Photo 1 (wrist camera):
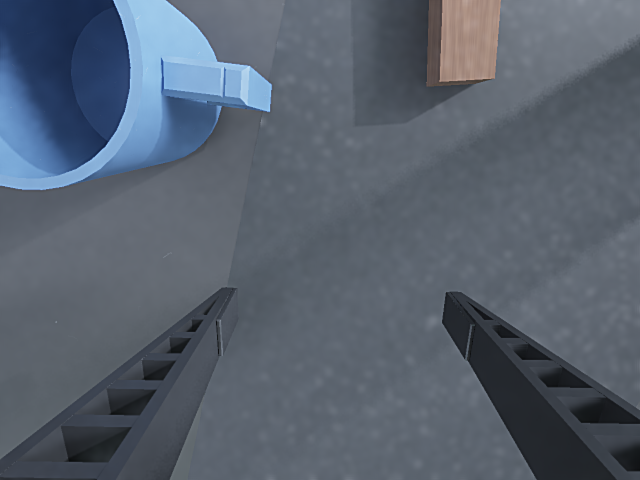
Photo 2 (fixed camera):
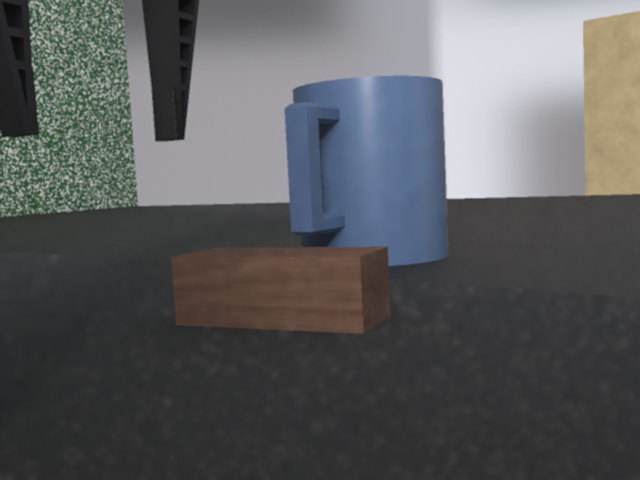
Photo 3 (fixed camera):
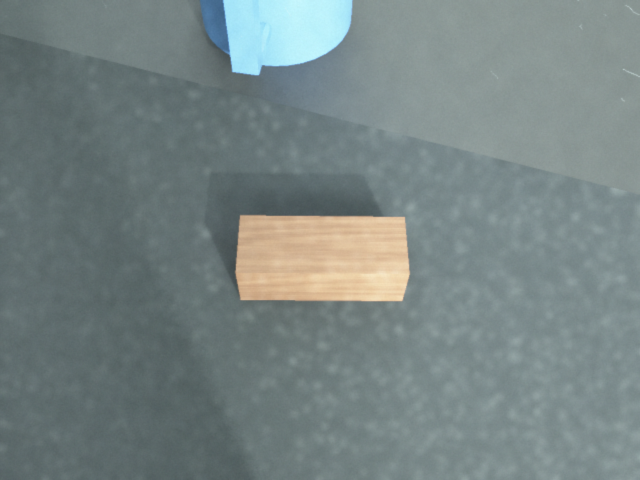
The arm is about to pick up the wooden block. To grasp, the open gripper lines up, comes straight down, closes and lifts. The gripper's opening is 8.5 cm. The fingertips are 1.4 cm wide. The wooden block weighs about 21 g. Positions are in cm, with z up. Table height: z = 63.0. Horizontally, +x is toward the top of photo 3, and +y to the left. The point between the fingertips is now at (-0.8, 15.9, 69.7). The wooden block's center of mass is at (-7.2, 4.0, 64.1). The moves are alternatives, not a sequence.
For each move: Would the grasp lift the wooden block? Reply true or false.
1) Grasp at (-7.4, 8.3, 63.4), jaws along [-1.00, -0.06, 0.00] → false
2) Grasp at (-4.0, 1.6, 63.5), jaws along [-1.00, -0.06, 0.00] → false
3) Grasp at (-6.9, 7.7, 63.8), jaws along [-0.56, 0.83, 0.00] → false
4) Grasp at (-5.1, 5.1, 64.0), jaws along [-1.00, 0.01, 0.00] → true
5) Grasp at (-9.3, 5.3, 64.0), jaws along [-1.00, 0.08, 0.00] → true
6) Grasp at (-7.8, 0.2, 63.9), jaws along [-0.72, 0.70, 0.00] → false
